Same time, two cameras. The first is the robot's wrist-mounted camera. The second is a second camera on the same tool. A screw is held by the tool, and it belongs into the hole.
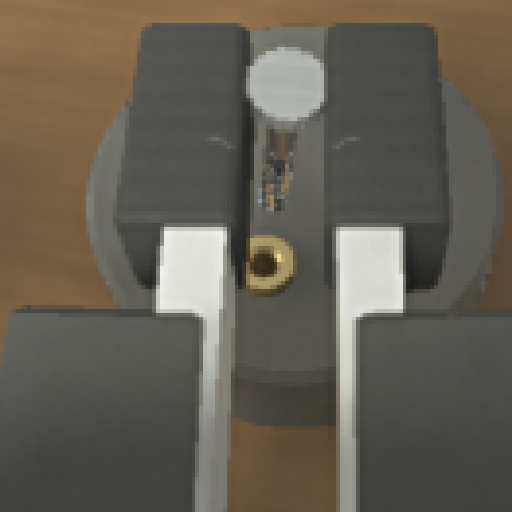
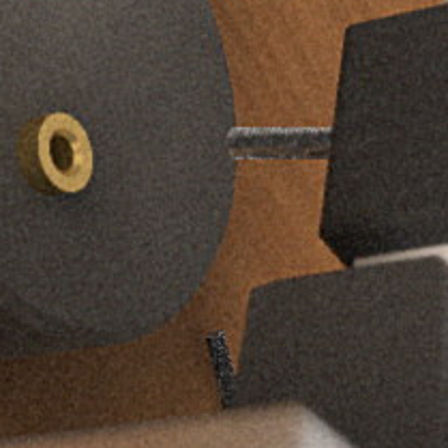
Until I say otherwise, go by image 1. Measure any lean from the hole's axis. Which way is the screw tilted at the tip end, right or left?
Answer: Left
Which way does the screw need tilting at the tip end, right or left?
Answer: Right
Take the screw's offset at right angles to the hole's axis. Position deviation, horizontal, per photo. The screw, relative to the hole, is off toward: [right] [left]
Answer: Right
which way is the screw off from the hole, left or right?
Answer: right
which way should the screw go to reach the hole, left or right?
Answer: left
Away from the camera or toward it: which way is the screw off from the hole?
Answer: toward
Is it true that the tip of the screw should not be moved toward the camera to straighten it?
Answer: No
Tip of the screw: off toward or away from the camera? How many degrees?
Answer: Away, 9°
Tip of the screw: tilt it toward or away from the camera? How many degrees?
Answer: Toward, 9°
